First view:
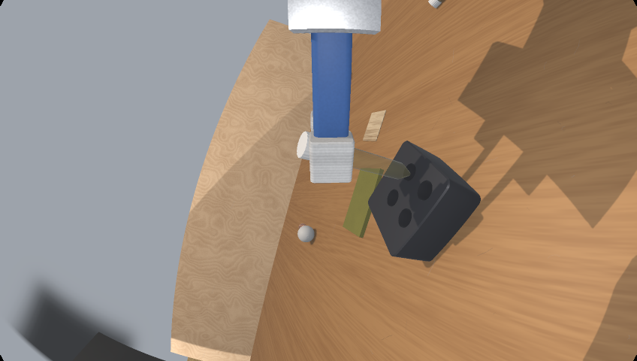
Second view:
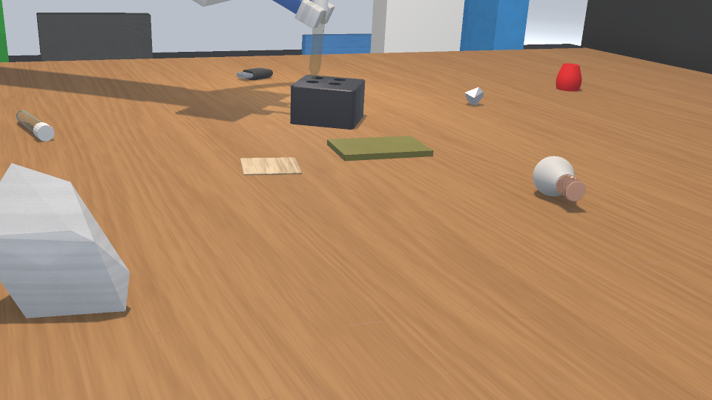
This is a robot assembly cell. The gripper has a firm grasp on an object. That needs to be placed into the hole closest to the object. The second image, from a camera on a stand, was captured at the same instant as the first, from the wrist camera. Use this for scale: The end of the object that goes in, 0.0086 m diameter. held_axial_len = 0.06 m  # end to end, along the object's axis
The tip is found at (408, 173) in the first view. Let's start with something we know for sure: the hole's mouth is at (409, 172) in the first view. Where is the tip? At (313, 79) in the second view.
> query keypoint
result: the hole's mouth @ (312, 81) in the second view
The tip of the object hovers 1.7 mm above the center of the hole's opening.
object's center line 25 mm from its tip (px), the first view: (372, 163)
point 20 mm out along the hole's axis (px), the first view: (380, 159)
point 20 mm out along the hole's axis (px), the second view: (313, 55)
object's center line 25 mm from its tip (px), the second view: (316, 45)
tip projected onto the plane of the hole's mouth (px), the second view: (313, 81)
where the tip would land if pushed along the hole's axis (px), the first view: (411, 174)
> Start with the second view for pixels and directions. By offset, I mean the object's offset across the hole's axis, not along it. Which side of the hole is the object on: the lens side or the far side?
the far side
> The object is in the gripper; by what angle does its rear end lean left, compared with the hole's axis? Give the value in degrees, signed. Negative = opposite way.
-4
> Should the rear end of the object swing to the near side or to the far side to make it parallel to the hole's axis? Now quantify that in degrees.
9° to the near side
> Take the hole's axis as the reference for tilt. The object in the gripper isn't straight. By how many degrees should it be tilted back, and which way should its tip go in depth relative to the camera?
9°, tip away from the camera
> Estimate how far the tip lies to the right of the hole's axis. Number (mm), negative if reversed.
+0.8
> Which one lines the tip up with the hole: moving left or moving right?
left
